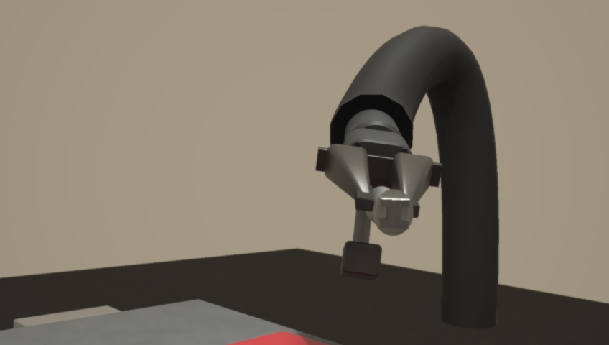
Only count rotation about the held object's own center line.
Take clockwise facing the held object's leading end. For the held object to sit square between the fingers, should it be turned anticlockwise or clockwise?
Clockwise
